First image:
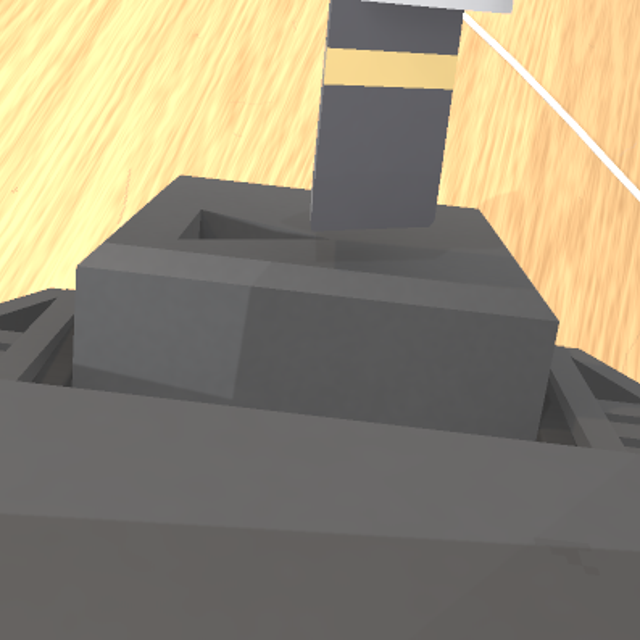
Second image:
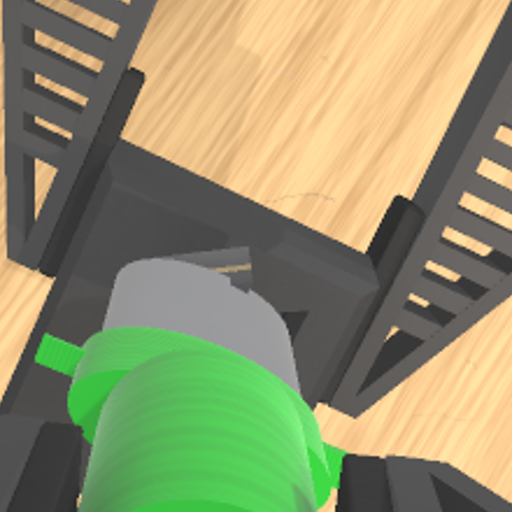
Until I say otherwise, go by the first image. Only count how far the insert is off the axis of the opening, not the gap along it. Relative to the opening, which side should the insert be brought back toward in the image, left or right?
Left
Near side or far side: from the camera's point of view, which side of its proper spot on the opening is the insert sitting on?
Near side
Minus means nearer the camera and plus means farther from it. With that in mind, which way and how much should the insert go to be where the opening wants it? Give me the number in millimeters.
+5.4 mm
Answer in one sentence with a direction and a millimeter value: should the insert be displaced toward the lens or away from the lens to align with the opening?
It should be displaced 5.4 mm away from the lens.
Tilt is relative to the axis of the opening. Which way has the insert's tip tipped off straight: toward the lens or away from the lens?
Away from the lens, by 2°.
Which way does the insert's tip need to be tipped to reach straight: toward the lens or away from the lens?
Toward the lens, by 2°.
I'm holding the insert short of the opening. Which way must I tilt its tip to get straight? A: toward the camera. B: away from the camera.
A
